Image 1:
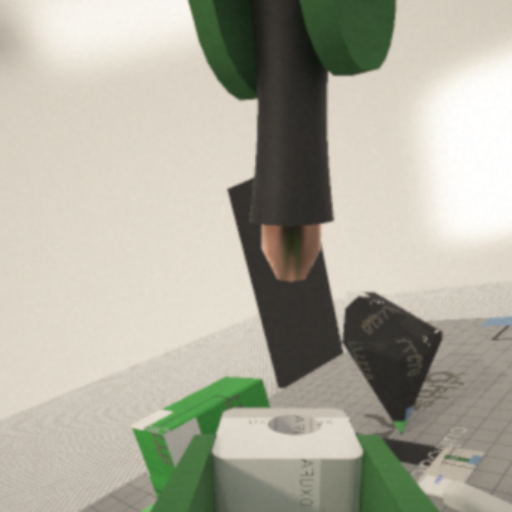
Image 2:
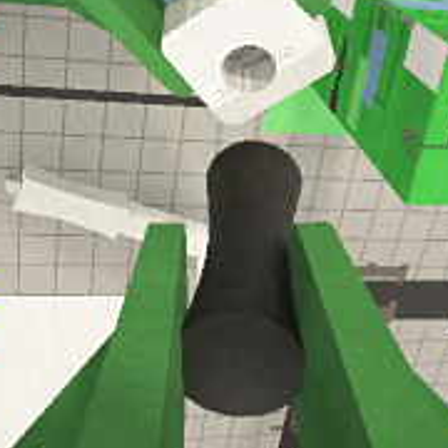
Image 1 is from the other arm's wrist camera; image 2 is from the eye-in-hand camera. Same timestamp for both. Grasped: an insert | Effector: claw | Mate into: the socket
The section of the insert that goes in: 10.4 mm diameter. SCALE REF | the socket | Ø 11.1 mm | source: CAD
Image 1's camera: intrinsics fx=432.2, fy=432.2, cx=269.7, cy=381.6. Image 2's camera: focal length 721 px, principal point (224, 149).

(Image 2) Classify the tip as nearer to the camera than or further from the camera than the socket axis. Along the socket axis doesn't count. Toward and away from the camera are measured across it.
Nearer
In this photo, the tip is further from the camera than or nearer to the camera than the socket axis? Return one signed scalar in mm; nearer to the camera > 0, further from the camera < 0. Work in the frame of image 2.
2
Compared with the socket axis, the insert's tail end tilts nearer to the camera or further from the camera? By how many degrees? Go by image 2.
Nearer, 10 degrees
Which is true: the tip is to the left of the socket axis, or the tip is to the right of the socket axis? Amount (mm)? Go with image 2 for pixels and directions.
0 mm
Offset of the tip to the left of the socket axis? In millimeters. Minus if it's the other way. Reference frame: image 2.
0
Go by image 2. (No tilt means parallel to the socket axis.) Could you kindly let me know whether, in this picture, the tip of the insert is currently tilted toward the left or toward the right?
The tip is tilted toward the right.
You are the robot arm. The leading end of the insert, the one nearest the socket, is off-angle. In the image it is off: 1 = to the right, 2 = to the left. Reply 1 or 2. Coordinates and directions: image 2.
1
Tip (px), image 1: (291, 277)
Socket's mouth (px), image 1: (294, 424)
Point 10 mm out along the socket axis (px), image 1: (295, 377)
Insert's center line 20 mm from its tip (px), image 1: (292, 154)
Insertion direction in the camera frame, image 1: [0.00, 0.96, 0.28]
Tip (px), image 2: (256, 152)
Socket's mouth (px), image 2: (248, 69)
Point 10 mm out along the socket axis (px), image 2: (250, 97)
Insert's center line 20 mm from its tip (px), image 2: (250, 219)
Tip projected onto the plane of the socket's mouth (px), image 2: (248, 61)
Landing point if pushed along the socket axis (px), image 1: (289, 427)
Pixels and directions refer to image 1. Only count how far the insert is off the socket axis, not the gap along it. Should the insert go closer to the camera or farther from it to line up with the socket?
Farther
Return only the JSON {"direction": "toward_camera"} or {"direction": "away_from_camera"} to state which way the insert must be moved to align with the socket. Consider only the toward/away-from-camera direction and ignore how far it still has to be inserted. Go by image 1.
{"direction": "away_from_camera"}
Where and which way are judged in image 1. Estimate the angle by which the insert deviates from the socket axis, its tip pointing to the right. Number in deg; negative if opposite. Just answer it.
0
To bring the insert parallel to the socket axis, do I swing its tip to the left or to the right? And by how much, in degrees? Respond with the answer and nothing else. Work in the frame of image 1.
0 degrees
